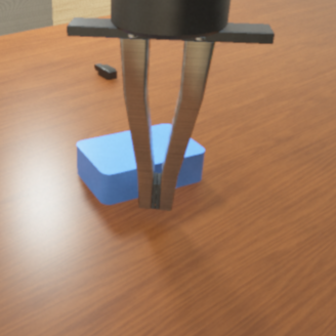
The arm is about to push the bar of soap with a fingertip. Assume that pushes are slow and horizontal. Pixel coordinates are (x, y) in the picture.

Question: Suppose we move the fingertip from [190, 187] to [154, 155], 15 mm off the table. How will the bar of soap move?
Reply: It slides, and turns counterclockwise by about 25° (seen from above).
